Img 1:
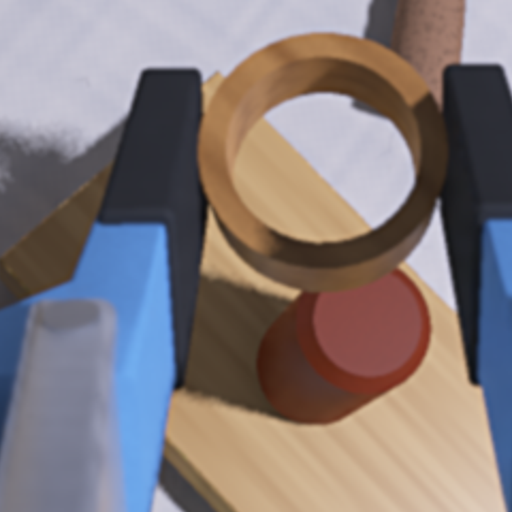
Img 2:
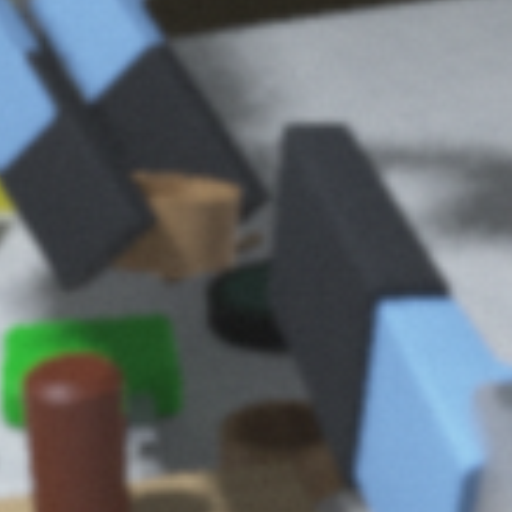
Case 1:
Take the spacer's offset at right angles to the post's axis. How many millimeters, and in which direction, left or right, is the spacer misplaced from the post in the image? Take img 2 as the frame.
16 mm, right
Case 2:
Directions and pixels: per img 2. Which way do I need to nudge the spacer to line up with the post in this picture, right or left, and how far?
Left, 16 mm
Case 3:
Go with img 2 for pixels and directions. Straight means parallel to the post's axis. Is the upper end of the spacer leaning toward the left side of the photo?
No
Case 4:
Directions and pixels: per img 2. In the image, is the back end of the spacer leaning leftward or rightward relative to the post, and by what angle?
Rightward, 7.2°
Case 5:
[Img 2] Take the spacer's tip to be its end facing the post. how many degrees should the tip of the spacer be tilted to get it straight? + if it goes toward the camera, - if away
-9.3°
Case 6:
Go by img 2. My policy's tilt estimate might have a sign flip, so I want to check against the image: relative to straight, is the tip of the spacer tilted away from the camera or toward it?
The tip is tilted toward the camera.
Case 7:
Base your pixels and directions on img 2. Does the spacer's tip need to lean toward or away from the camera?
It needs to lean away from the camera.
